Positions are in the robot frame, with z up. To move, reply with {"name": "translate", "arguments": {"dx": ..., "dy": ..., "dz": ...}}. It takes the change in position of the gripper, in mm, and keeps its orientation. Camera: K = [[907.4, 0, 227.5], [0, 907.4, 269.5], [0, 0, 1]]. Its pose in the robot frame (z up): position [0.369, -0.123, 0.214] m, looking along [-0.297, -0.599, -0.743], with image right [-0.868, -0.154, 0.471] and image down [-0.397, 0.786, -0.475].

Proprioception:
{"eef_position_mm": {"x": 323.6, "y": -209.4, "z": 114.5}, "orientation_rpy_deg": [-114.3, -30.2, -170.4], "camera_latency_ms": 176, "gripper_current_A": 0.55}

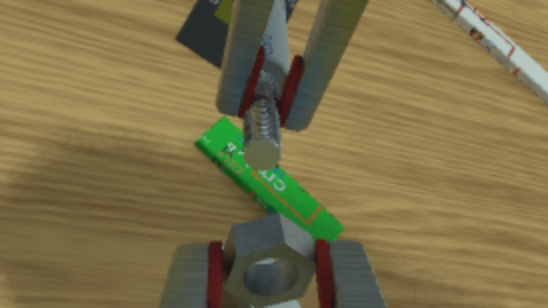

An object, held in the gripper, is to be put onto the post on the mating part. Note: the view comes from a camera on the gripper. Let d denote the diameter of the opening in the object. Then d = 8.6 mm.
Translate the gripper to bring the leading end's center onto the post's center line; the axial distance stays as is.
{"name": "translate", "arguments": {"dx": -6.1, "dy": 2.7, "dz": -9.4}}
